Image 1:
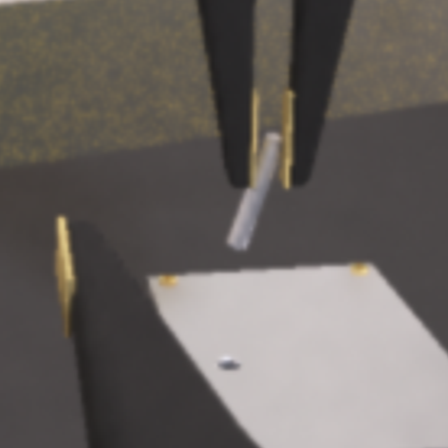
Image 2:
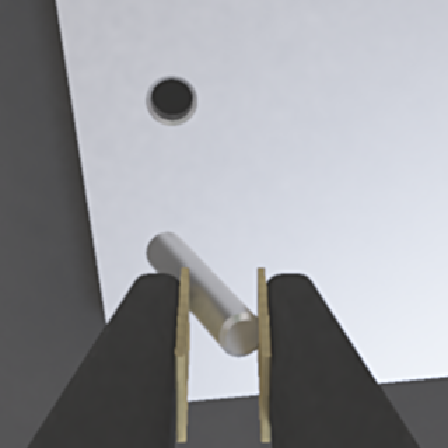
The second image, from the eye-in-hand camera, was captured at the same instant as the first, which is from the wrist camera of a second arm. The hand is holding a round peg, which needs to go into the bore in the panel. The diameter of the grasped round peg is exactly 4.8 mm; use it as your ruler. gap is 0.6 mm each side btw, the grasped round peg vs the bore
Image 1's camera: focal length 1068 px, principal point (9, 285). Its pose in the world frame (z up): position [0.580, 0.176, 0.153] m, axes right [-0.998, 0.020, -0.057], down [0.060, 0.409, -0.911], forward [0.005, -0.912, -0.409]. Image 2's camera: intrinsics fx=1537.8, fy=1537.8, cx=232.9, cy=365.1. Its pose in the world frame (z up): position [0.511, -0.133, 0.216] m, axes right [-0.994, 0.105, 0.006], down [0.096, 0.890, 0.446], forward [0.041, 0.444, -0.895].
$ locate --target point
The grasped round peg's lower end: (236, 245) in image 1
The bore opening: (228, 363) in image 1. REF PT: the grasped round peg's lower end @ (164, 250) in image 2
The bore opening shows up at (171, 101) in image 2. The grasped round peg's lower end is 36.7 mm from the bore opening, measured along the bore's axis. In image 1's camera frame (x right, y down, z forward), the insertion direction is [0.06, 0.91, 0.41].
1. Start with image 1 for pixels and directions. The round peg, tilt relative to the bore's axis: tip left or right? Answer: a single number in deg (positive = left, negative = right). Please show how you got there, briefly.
Tip at (236, 245)
20 mm back along its center line: (264, 170)
If it were straight, that would be at (238, 168)
The difference has a component of 25.6 px right
At about 4.28 px/mm, that's 25.6 / 4.28 = 6.0 mm
Its back end leans asin(6.0 / 20) = 17° that way, so its tip points left
Answer: 17
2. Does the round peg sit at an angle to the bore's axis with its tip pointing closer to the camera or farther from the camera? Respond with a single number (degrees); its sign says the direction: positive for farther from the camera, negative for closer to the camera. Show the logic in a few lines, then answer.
If it were straight, the round peg would be seen about 68° from end-on
It's seen about 74° from end-on
Its back end leans 74 - 68 = 6° farther from the camera, so its tip points closer to the camera
Answer: -6
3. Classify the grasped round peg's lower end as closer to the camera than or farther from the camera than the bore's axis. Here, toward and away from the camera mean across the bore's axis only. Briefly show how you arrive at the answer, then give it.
Image 1: tip at (236, 245), bore at (228, 363)
Image 2: tip at (164, 250), bore at (171, 101)
Let g be the gap along the axis, d the offset away from image 1's camera, and s the offset to the right in image 1
s ≈ 0.9 mm
In image 1 it looks 29.1 mm out along the axis: 0.88 g + 0.48 d = 29.1
In image 2 it looks 17.0 mm out along the axis: 0.29 g - 0.96 d = 17.0
Solving: g = 36.7 mm, d = -6.6 mm
Answer: Closer
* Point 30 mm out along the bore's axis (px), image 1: (232, 260)
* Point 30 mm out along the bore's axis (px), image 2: (164, 175)
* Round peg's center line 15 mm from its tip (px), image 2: (202, 292)
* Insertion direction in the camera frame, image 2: [-0.01, -0.45, 0.90]
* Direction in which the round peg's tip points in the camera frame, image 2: [-0.31, -0.37, 0.87]
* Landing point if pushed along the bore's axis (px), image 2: (173, 148)
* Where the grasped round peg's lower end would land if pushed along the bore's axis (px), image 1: (232, 376)
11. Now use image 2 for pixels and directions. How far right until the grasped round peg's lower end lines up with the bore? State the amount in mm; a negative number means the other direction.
-0.9
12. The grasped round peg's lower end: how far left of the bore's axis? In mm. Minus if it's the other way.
-0.9
